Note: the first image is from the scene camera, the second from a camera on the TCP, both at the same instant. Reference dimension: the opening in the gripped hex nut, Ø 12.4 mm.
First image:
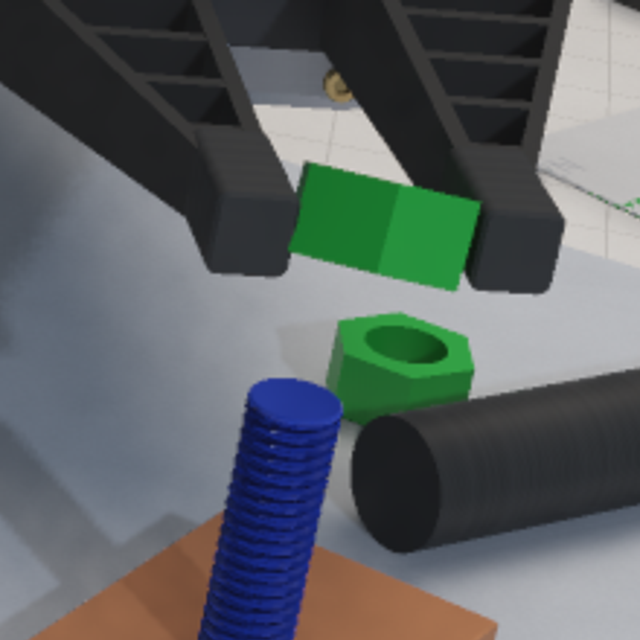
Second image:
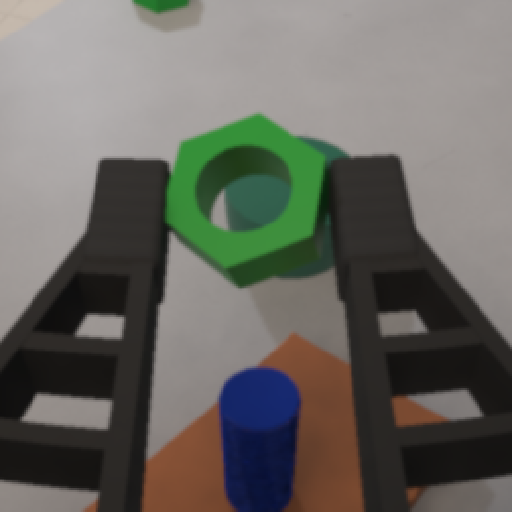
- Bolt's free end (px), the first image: (295,398)
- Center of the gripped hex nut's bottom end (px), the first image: (367,270)
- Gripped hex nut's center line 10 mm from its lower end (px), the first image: (390,183)
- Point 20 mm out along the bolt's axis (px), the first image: (327,246)
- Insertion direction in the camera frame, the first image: [-0.11, 0.84, 0.53]
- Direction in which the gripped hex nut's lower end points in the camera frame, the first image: [-0.23, 0.96, 0.17]
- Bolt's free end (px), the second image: (259,397)
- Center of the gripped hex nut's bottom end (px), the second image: (256,215)
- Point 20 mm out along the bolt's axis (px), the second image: (260,325)
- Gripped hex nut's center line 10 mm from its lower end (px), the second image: (243,188)
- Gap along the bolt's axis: 2.46 cm
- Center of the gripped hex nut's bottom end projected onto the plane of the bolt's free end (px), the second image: (256,314)
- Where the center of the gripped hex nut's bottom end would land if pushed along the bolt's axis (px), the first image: (326,462)
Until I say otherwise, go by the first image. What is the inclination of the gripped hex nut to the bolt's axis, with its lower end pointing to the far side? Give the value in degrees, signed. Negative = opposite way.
-22
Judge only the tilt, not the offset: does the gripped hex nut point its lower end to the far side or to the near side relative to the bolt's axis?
Near side
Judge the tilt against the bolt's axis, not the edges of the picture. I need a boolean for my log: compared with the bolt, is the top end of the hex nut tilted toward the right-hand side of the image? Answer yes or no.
yes
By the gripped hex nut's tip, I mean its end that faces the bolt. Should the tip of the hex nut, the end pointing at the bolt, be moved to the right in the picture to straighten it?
Yes
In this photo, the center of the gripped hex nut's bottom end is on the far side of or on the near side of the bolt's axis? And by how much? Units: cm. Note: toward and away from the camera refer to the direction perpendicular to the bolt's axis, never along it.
Near side, 1.49 cm
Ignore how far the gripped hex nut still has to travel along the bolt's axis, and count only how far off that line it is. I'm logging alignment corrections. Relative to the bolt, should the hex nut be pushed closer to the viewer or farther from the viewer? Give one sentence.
It should be pushed farther from the viewer.
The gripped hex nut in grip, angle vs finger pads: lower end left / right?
Left
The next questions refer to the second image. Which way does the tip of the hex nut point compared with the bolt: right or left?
Right
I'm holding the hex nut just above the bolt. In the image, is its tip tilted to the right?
Yes
